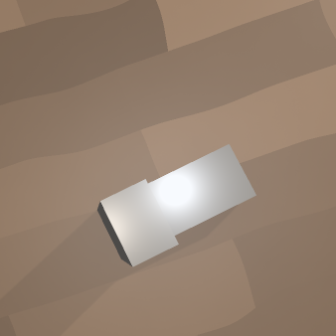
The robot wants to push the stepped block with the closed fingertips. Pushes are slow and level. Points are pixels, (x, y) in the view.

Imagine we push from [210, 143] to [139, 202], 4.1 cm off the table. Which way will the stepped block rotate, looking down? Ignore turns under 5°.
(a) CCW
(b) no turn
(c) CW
a

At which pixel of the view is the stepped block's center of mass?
[158, 211]

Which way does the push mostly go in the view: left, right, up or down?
left
